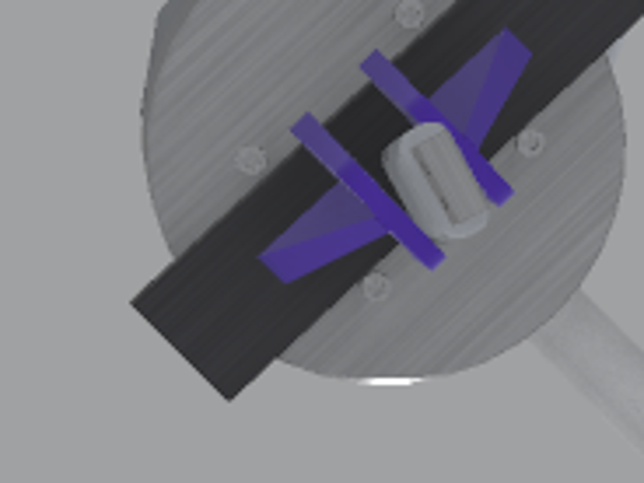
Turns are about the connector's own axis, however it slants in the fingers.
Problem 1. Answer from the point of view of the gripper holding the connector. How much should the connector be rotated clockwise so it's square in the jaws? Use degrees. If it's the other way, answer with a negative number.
+15
